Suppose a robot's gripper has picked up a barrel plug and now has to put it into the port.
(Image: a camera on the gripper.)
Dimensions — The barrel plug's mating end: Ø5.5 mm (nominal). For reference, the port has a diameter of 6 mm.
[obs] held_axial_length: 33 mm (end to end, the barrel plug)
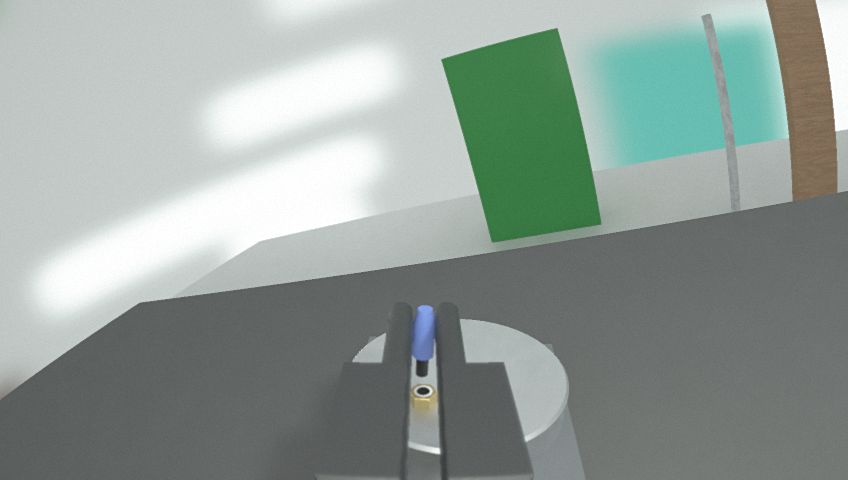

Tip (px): [421, 375]
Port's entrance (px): [423, 391]
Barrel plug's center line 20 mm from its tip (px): [423, 336]
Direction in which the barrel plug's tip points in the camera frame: [-0.05, 0.94, 0.33]
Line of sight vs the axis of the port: 51°
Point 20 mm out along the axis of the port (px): [423, 354]
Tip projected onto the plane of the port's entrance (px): [421, 389]
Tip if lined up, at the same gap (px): [423, 377]
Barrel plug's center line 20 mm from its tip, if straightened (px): [421, 336]
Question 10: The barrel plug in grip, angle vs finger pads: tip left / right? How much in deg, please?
3° left
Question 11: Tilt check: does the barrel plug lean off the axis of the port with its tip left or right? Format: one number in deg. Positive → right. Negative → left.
-3
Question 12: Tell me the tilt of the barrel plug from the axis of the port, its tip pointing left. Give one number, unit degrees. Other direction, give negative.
3
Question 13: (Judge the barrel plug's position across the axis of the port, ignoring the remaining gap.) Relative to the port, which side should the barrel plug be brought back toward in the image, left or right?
Right
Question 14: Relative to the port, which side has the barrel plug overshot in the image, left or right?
Left
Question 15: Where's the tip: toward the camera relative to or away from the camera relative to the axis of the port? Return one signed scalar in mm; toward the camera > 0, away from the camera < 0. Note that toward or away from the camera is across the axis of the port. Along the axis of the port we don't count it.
-1.5
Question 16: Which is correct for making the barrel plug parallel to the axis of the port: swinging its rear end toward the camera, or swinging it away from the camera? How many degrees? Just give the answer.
0°
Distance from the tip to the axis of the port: 1.6 mm
